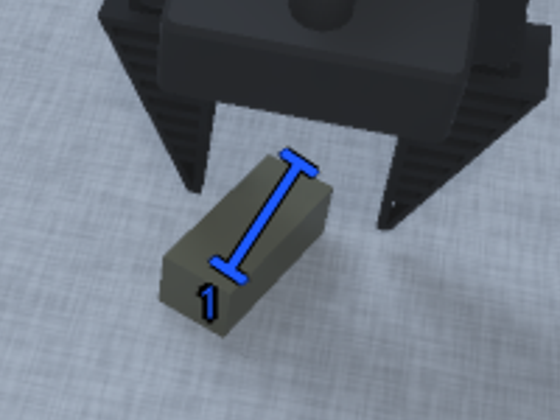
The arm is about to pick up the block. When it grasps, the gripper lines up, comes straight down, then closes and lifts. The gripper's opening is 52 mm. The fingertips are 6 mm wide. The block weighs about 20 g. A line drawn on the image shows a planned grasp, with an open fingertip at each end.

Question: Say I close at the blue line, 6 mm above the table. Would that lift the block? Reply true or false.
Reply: false
